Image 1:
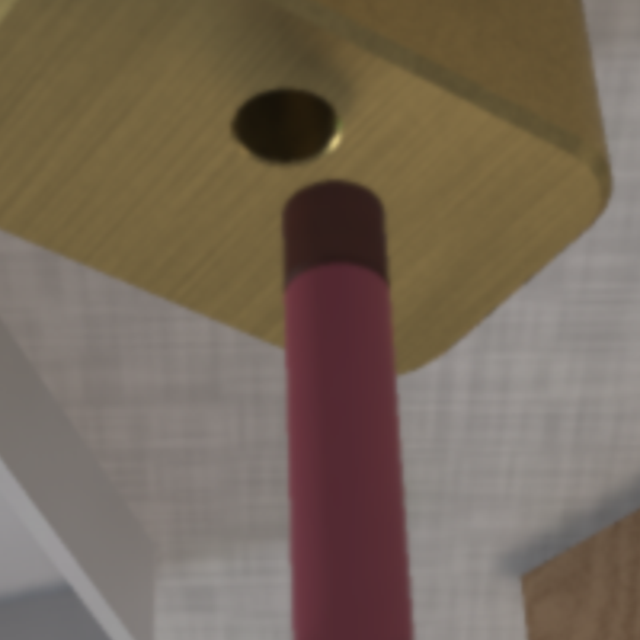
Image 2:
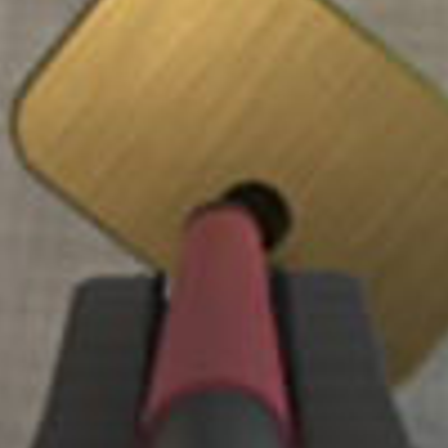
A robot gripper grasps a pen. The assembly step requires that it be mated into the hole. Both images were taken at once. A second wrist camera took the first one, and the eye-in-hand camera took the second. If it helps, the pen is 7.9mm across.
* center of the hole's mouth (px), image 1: (286, 128)
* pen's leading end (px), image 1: (332, 205)
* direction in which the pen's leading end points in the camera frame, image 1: [-0.03, -0.73, 0.69]
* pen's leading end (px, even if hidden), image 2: (220, 236)
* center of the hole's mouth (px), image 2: (252, 220)
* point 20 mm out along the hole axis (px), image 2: (257, 249)
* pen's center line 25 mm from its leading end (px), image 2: (219, 275)
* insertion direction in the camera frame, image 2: [-0.07, -0.08, 0.99]
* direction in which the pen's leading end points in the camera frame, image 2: [-0.06, -0.07, 1.00]
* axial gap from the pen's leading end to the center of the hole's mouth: 9.0 mm
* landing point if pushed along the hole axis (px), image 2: (220, 223)
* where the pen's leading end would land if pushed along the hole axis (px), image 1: (329, 122)
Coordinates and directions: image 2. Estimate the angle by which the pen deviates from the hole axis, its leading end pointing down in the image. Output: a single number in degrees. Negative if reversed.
0.9
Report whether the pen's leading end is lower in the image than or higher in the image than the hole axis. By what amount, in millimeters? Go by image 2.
0.3 mm lower
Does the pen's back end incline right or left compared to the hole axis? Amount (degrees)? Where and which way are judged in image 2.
0.3 degrees left
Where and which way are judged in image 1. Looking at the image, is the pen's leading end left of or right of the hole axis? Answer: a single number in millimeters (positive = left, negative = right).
-3.5
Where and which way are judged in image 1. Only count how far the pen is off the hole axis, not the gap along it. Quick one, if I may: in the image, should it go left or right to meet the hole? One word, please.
left
